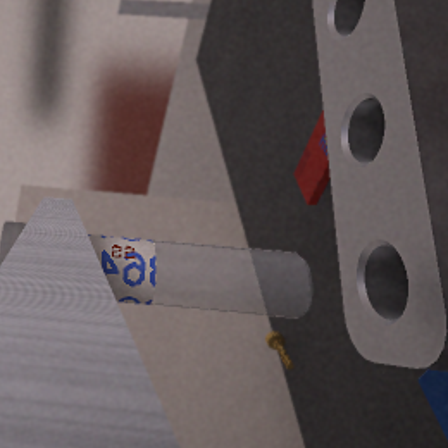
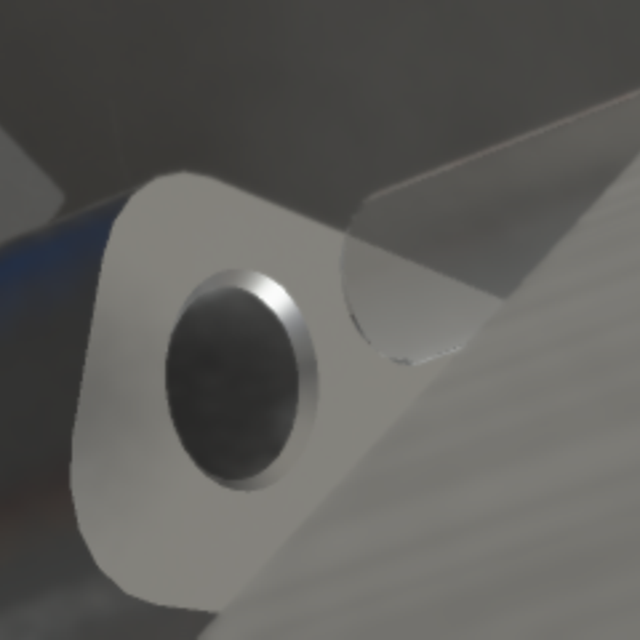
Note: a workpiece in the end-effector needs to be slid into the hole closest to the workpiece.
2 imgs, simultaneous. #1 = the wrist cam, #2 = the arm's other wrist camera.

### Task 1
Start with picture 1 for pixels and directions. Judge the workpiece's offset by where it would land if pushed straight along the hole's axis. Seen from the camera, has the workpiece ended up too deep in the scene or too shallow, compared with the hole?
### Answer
Too deep
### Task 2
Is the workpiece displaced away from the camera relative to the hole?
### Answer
Yes
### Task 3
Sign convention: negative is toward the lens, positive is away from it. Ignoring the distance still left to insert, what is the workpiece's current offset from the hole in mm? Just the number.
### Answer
2.3
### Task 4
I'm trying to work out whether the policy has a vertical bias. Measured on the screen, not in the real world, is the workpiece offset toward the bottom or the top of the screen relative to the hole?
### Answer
Bottom
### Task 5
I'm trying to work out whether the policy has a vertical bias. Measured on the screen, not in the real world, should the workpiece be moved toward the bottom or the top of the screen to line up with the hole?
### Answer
Top
